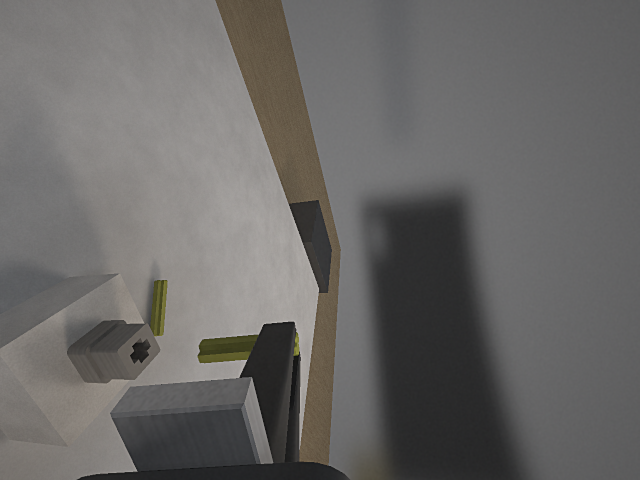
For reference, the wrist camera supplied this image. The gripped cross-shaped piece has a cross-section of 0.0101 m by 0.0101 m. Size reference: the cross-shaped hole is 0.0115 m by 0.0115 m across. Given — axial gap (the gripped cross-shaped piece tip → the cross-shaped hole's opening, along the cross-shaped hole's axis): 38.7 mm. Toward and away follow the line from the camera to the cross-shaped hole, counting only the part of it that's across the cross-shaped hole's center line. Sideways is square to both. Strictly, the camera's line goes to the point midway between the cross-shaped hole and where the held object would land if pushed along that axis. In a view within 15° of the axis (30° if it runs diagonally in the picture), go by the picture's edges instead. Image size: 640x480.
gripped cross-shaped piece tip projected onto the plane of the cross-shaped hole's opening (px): (134, 350)

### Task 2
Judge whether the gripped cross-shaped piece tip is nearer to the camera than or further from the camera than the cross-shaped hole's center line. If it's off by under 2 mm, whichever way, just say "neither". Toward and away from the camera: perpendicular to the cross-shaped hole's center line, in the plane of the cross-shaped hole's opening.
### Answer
nearer

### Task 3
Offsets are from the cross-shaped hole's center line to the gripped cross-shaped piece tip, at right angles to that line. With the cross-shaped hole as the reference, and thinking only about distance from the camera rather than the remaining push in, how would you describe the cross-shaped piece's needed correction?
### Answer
Further from the camera
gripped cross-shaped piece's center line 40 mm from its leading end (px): (286, 344)
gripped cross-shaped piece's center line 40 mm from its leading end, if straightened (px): (282, 352)

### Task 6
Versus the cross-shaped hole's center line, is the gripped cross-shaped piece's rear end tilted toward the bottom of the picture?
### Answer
no

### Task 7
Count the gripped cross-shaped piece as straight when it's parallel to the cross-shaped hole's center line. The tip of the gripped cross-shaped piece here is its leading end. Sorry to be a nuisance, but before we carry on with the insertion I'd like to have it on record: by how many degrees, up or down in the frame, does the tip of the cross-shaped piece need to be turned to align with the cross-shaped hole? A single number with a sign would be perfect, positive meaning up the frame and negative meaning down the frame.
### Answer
+5°

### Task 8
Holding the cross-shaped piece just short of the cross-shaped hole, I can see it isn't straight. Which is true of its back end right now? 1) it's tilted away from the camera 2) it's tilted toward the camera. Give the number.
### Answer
1

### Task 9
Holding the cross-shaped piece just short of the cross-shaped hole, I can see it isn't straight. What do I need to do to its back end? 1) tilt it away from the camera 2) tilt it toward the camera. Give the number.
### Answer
2
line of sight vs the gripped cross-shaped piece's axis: 64 degrees
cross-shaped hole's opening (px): (140, 350)
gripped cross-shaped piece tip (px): (202, 351)
